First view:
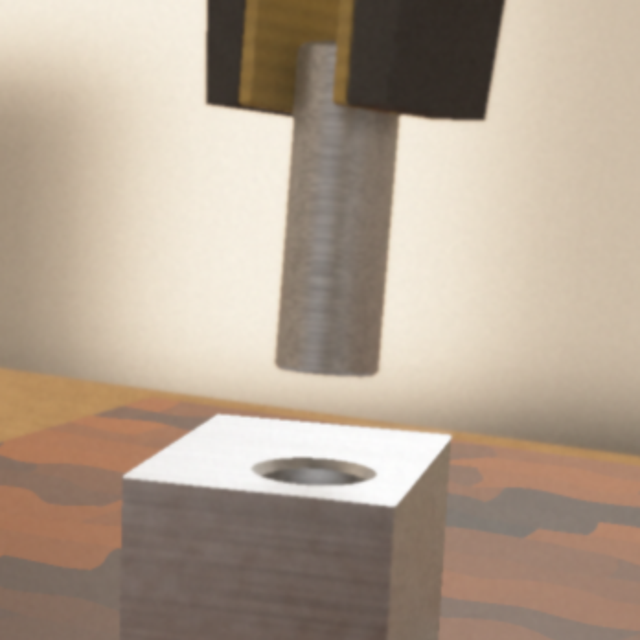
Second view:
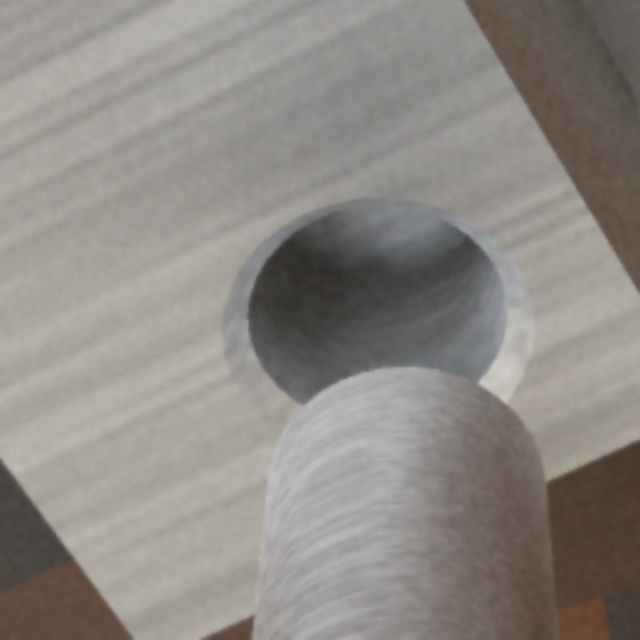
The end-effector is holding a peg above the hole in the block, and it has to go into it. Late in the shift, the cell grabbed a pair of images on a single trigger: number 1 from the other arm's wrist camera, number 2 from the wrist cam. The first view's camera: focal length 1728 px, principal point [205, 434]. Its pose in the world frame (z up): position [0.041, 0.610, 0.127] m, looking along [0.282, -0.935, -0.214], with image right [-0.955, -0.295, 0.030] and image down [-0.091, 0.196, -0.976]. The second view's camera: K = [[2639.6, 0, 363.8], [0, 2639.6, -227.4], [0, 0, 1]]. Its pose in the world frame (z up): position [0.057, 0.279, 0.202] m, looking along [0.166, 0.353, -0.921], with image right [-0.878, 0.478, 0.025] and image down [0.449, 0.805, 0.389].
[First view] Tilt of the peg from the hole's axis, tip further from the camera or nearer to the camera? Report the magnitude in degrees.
nearer, 6°
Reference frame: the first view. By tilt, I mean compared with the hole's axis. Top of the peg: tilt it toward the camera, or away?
Toward
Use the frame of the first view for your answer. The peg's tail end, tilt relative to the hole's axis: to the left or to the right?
right
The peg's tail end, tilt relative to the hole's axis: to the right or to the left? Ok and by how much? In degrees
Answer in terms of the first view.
right, 2°
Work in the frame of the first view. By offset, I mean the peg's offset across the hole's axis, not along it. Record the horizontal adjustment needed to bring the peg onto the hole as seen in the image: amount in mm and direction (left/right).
1.1 mm left
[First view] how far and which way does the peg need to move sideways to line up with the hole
1.1 mm left
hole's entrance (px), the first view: [314, 470]
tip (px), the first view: [326, 372]
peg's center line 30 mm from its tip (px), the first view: [342, 167]
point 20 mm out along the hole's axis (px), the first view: [320, 339]
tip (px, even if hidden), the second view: [406, 483]
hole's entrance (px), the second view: [378, 331]
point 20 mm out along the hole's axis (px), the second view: [389, 546]
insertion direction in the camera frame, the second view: [-0.02, -0.39, 0.92]
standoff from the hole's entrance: 15.1 mm
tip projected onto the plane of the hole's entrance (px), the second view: [396, 326]
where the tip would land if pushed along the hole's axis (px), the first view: [321, 472]
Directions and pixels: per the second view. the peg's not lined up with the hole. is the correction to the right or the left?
to the left
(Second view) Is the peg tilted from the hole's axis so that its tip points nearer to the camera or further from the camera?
further
